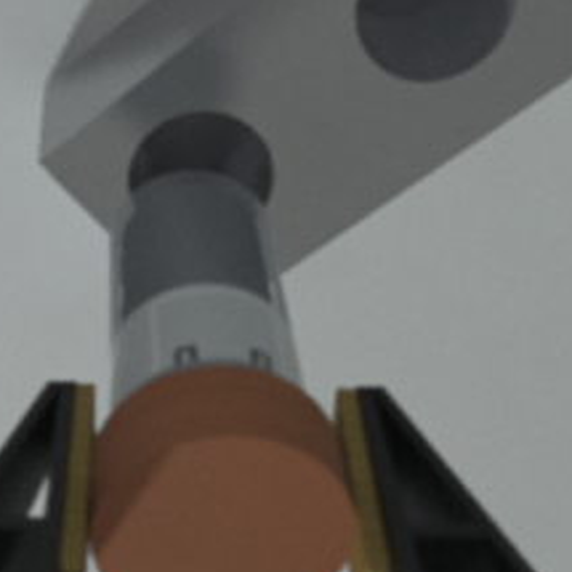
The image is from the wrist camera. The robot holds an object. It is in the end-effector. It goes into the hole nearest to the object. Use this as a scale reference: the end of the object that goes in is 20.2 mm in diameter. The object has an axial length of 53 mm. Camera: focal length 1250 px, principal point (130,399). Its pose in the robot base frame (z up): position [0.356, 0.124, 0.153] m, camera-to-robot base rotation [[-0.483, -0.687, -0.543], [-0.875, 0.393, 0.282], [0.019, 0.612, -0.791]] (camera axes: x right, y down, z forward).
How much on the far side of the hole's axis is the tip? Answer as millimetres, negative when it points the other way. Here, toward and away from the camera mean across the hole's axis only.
-4.5
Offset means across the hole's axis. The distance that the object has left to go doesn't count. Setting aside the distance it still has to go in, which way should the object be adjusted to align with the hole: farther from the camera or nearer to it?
Farther
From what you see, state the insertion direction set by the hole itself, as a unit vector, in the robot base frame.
[0.00, 0.00, -1.00]
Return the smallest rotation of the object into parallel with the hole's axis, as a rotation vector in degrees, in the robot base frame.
[0, 0, 0]
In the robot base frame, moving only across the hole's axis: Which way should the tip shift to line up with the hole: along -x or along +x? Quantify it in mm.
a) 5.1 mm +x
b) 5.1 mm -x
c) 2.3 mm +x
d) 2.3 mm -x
b
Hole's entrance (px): (201,179)
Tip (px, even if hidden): (189,239)
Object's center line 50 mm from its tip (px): (219,513)
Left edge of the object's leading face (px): (117,249)
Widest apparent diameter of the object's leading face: 146 px
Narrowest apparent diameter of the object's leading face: 125 px
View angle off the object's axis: 30.7°
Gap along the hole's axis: 23.6 mm
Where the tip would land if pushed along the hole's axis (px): (179,153)
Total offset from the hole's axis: 5.2 mm
